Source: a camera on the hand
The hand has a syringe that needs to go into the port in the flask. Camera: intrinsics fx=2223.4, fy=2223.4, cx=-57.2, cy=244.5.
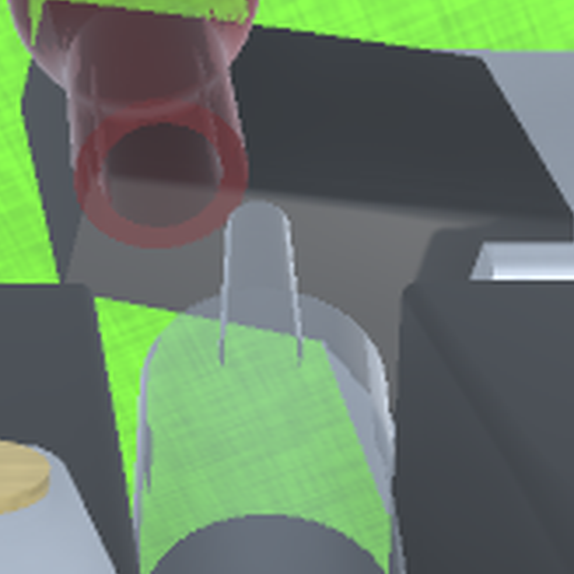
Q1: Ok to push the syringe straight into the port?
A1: Not yet. Swing the syringe's back end 5 degrees to the right, pivoting on its tip. Shift the syringe 4.5 mm to the left and 1.1 mm away from the viewer. Then slide it straight in.
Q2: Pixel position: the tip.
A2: (257, 227)
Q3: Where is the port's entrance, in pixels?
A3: (160, 175)
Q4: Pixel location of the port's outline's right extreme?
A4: (221, 165)
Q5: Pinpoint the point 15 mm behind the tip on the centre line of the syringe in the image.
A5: (262, 401)
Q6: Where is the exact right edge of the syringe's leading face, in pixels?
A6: (288, 223)
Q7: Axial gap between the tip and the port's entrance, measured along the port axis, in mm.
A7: 8.3 mm
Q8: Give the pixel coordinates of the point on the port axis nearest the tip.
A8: (172, 259)
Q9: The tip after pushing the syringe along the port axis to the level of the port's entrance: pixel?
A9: (240, 144)
